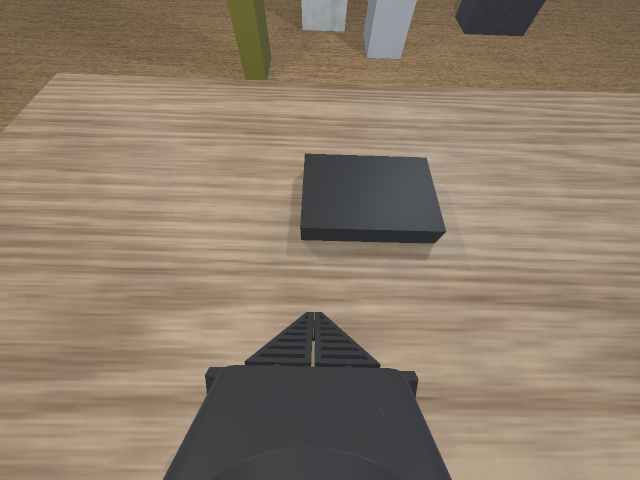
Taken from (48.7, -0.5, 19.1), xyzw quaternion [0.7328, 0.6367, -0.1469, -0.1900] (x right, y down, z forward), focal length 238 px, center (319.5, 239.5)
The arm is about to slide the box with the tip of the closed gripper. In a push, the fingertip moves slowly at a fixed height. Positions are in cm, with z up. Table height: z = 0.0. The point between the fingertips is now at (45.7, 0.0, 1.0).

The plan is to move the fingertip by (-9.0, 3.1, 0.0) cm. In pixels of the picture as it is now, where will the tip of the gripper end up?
(334, 211)

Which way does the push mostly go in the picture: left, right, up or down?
up

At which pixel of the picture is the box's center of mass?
(367, 196)

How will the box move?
It slides, and turns clockwise by about 15° (seen from above).

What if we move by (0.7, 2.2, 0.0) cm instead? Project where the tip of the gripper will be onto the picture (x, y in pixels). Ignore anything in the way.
(345, 323)

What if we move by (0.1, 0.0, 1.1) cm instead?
(314, 315)
